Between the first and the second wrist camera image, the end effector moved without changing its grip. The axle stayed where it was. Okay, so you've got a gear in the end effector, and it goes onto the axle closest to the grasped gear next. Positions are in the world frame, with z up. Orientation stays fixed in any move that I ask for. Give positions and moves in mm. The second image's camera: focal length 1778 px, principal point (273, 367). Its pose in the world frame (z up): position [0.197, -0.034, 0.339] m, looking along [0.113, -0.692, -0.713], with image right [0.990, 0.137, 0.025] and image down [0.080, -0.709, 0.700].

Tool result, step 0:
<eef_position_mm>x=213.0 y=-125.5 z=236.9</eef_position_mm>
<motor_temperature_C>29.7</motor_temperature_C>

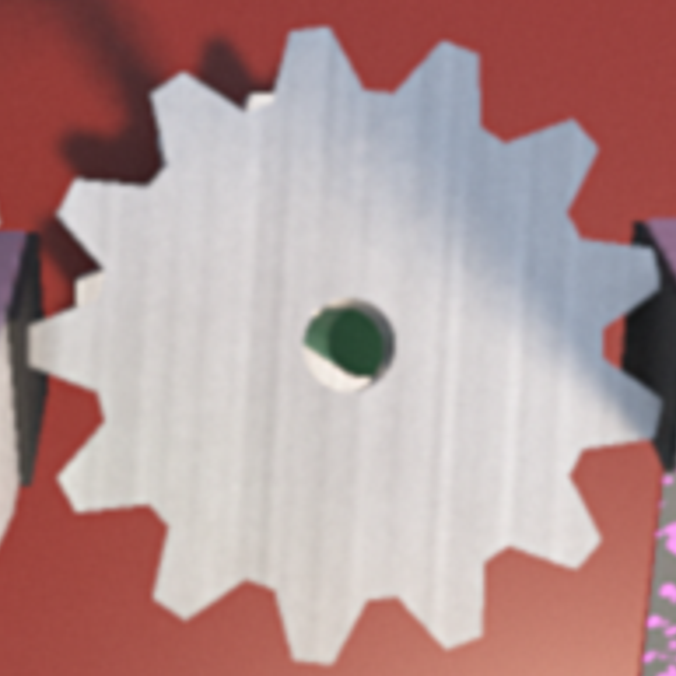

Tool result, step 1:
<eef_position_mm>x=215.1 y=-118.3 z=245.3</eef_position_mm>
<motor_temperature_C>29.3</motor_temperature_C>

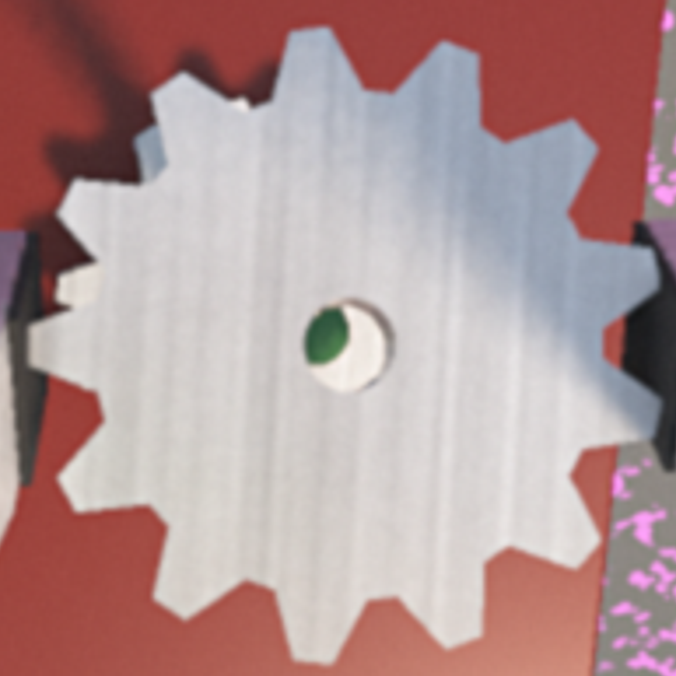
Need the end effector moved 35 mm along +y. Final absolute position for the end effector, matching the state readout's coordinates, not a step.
x=215.1 y=-83.3 z=245.3

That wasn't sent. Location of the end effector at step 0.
x=213.0 y=-125.5 z=236.9

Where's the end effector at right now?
x=215.1 y=-118.3 z=245.3

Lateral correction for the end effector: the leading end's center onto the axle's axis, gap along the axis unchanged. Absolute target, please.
x=215.2 y=-118.2 z=245.2
